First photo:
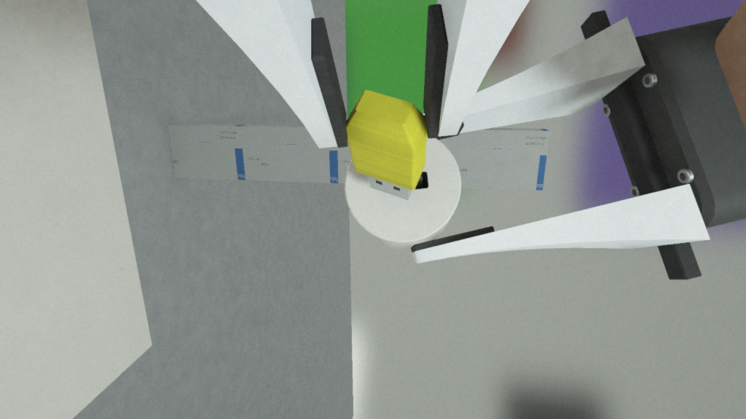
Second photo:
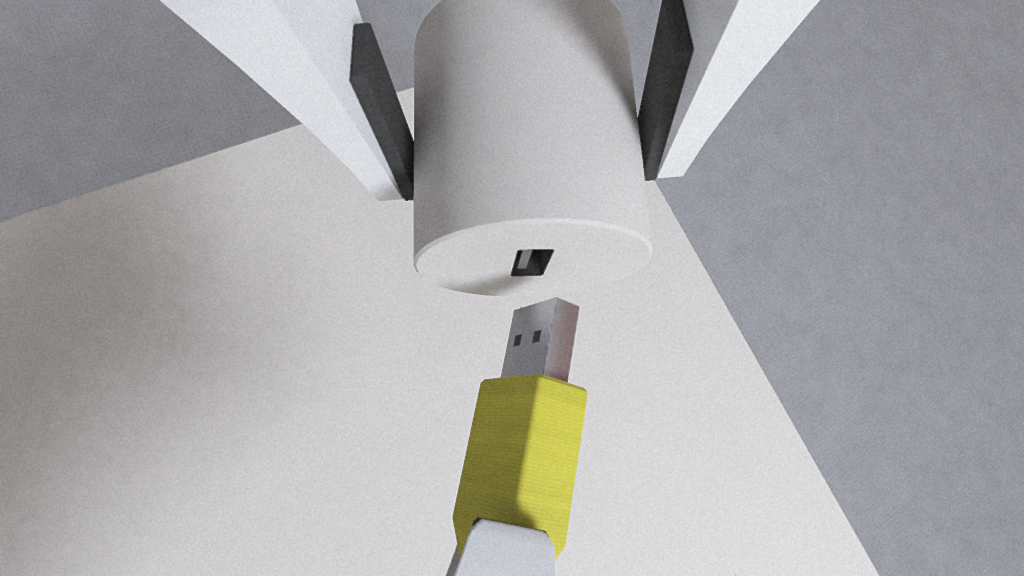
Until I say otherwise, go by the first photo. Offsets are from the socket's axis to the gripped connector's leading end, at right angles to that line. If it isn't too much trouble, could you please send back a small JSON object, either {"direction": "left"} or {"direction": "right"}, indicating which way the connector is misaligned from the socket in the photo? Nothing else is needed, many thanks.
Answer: {"direction": "left"}
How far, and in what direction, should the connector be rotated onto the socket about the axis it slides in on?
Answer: 26.6 degrees counterclockwise
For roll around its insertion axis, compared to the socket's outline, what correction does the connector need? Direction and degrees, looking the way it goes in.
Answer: Counterclockwise 26.6°
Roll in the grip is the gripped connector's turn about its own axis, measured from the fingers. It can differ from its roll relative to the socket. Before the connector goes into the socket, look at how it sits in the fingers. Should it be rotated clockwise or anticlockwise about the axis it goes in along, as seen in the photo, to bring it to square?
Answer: It should be rotated anticlockwise.
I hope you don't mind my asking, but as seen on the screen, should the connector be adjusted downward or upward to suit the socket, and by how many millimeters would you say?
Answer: Upward, 2.9 mm
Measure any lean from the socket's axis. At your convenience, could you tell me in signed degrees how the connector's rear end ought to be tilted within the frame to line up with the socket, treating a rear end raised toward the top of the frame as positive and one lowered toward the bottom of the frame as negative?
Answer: -13.8°
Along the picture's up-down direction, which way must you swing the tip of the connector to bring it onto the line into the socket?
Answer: Upward
